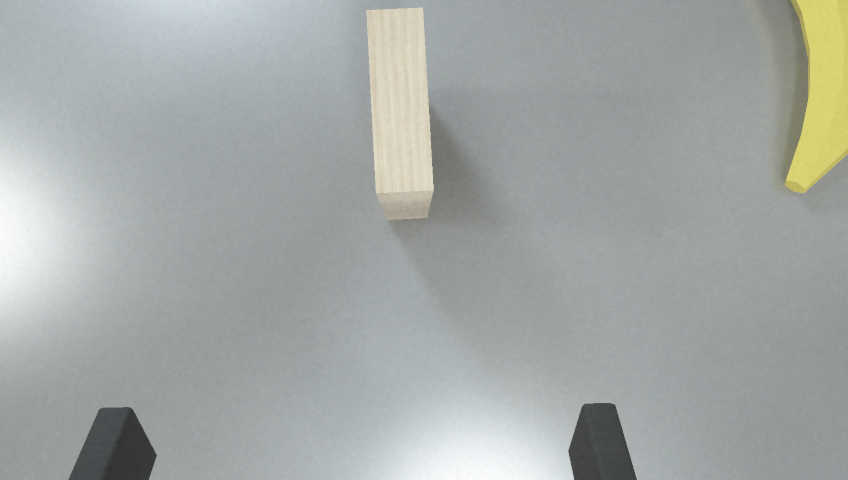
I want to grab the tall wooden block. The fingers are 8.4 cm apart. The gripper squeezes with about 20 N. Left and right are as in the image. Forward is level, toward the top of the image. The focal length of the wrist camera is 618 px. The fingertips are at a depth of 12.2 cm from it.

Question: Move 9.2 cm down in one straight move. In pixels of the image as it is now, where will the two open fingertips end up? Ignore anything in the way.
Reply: (261, 366) and (504, 364)

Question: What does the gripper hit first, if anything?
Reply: Nothing

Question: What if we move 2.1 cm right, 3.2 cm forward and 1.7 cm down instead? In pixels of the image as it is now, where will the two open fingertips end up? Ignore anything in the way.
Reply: (277, 269) and (644, 267)

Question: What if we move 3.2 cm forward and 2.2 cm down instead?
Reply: (191, 270) and (547, 269)

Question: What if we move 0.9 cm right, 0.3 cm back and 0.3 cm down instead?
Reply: (199, 442) and (615, 438)

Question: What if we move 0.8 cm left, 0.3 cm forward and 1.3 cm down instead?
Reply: (134, 403) and (522, 399)
